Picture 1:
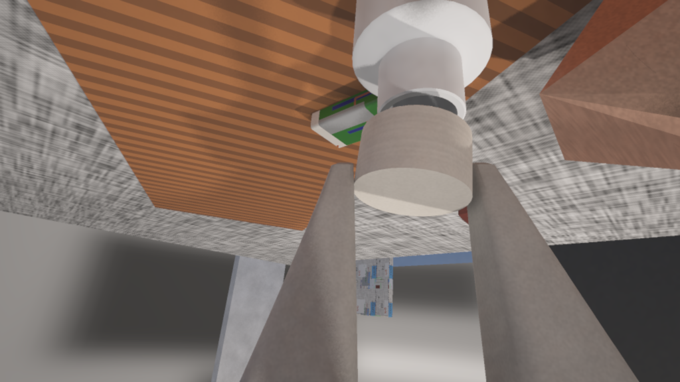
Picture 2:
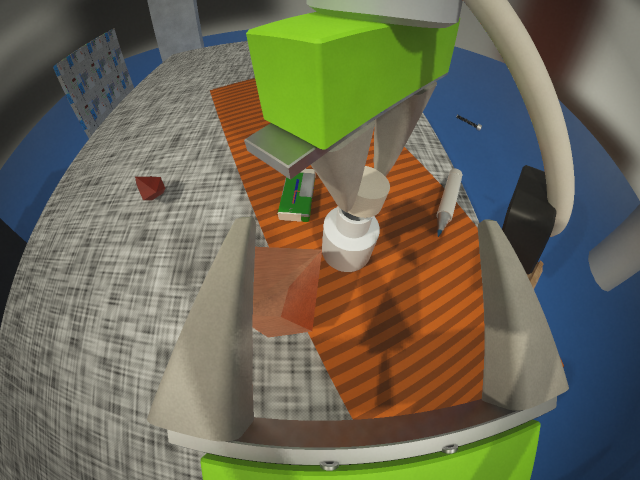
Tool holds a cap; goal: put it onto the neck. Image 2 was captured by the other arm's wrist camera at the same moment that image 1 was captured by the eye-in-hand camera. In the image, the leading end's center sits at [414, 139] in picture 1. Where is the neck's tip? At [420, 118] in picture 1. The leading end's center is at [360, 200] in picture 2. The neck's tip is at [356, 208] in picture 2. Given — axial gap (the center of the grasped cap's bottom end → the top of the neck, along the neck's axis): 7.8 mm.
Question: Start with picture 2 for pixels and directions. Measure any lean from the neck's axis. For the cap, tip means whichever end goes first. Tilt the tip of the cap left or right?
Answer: Right
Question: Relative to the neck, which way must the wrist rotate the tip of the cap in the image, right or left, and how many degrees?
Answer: Right, 4 degrees
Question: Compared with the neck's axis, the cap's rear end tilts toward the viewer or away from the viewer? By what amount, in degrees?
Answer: 4° away
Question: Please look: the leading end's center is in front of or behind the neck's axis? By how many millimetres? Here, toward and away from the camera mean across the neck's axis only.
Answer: 1.3 mm behind
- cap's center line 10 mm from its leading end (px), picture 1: [412, 169]
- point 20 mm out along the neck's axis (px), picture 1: [421, 179]
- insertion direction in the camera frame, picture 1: [0.07, -0.93, 0.36]
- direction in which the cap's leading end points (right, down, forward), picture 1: [0.16, -0.91, 0.39]
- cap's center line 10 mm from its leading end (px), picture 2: [363, 189]
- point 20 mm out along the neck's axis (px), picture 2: [360, 188]
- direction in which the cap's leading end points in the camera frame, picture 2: [-0.12, 0.56, 0.82]
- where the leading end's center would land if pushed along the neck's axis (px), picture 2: [358, 207]
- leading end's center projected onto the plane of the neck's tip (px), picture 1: [414, 116]
